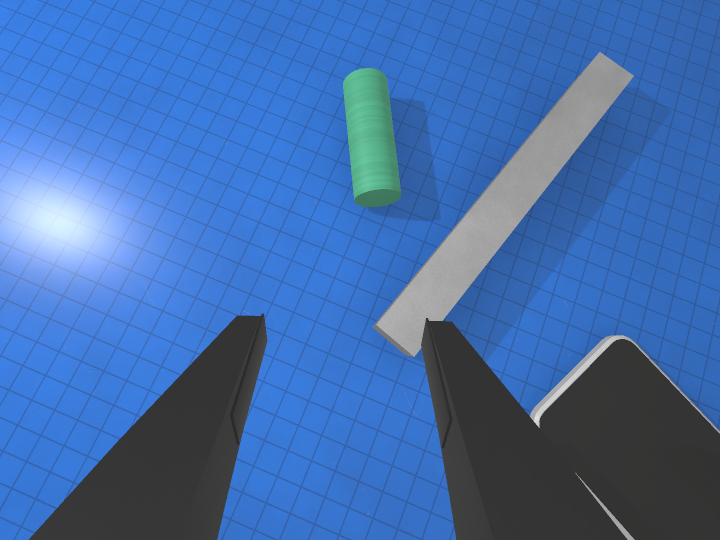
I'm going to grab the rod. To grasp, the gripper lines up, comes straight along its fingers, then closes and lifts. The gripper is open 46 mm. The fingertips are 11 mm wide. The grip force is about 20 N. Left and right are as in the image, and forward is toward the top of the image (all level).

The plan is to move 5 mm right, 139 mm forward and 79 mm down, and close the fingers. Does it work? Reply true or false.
true
